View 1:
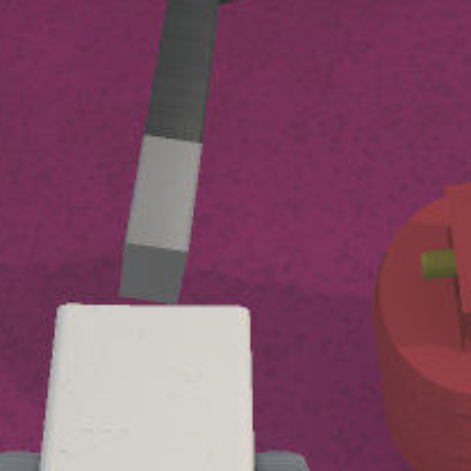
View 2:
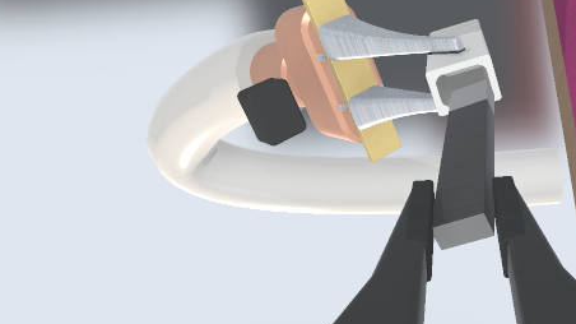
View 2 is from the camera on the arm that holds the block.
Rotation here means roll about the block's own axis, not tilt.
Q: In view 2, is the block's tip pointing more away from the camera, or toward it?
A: away
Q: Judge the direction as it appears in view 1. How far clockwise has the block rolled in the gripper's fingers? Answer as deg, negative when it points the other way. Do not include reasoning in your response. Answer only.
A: +20
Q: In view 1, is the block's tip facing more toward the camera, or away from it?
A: toward
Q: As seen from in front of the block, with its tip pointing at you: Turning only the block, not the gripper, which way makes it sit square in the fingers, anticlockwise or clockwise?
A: anticlockwise
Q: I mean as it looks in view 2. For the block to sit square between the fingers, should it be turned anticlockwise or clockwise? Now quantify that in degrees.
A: 20 degrees clockwise
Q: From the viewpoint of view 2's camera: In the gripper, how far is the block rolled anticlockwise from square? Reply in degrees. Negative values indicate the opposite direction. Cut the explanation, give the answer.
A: +20
